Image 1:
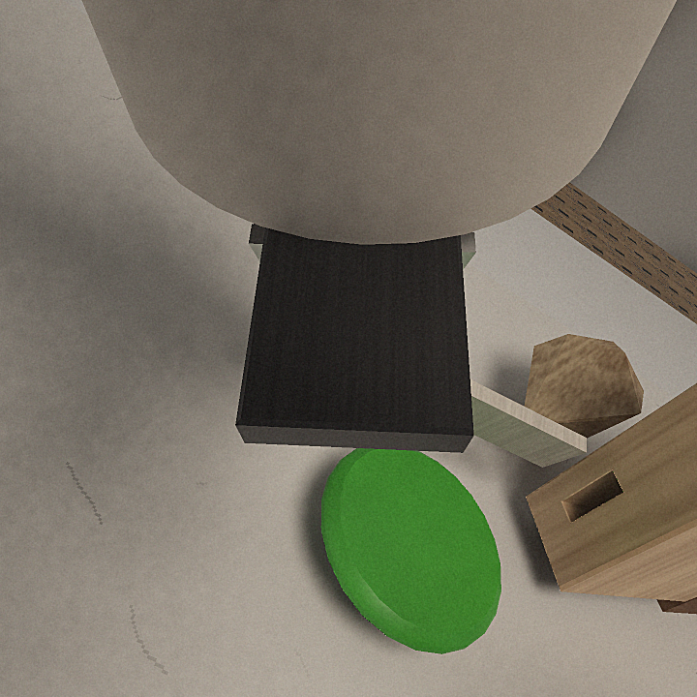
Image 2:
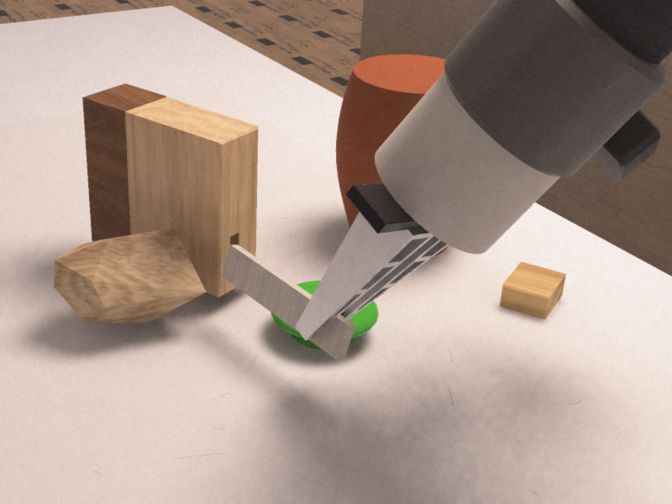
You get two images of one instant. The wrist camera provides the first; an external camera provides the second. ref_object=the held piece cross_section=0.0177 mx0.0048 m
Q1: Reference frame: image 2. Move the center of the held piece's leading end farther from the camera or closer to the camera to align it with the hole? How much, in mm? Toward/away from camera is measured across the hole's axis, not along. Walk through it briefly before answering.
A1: Image 2: leading end at [229, 260], hole at [234, 251]
Image 1: leading end at [564, 453], hole at [590, 496]
Let g be the gap along the axis, d the offset away from image 2's camera, and s the offset downward in image 2
s ≈ 5.3 mm
In image 2 it looks -0.7 mm out along the axis: 0.83 g + 0.56 d = -0.7
In image 1 it looks -11.2 mm across the axis (down is positive): 1.0 d + 0.02 s = -11.2
Solving: g = 6.8 mm, d = -11.3 mm
Answer: 11.3 mm farther

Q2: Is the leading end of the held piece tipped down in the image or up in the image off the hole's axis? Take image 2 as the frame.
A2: up

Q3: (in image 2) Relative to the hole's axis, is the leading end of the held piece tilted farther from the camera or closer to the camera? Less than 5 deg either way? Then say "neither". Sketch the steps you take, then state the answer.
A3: If it were straight, the held piece would be seen about 56° from end-on
It's seen about 45° from end-on
Its tail end leans 56 - 45 = 11° closer to the camera, so its leading end points farther from the camera
Answer: farther

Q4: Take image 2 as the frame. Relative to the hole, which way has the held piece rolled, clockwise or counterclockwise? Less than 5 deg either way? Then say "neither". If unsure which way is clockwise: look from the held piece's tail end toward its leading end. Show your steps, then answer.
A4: Across its leading end, its midline runs from [225, 276] to [234, 244]
Matched to the hole, that would run from [229, 275] to [229, 245]
So it's rolled about 17° clockwise
Answer: clockwise
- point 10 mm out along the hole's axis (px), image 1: [567, 492]
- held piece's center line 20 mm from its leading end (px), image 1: [511, 427]
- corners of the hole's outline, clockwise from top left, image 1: [561, 501], [611, 470], [622, 491], [570, 522]
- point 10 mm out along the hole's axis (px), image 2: [249, 257]
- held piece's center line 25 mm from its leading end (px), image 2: [258, 280]
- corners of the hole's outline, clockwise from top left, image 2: [230, 237], [239, 232], [238, 265], [230, 270]
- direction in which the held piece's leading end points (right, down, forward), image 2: [-0.64, -0.40, 0.66]
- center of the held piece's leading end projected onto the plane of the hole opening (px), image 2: [219, 256]
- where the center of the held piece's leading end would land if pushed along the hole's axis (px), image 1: [579, 457]
